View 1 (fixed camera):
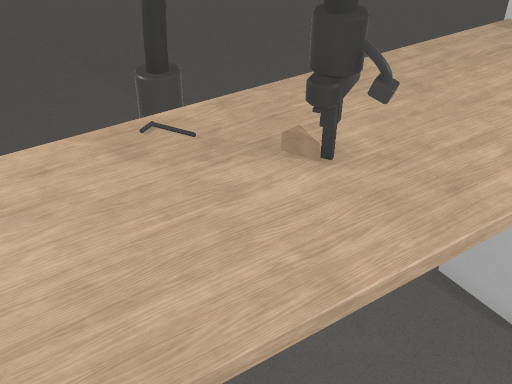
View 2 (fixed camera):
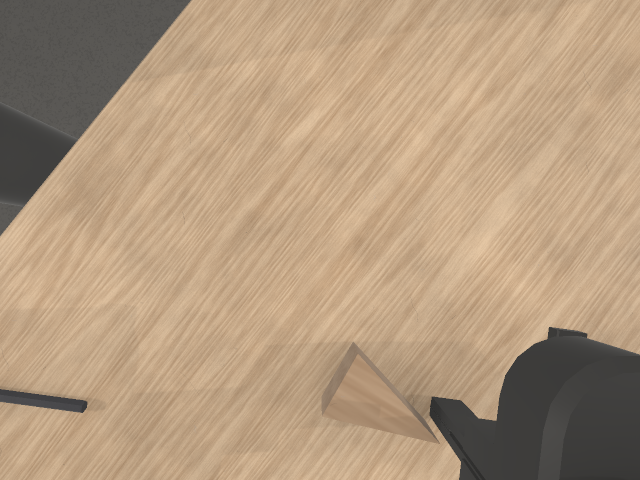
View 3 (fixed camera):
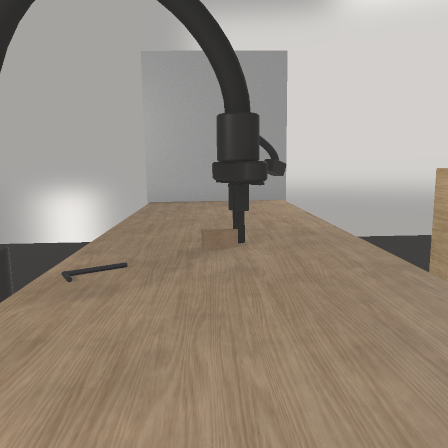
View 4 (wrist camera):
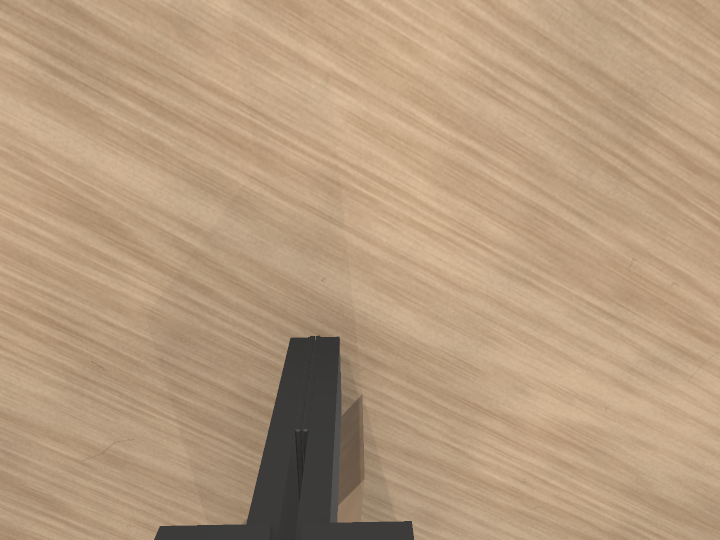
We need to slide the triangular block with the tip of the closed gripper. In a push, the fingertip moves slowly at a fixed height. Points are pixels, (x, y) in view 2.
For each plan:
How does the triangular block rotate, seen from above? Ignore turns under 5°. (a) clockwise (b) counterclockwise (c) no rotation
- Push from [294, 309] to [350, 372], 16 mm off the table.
c
